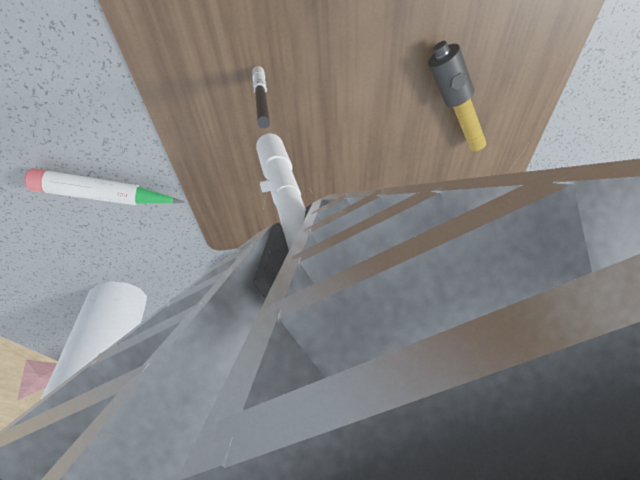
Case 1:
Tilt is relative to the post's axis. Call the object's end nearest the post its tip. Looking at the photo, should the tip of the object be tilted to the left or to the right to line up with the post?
To the right.

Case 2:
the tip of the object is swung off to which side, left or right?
left

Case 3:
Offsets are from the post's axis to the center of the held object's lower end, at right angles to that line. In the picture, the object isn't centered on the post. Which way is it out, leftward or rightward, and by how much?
Rightward, 1.2 mm
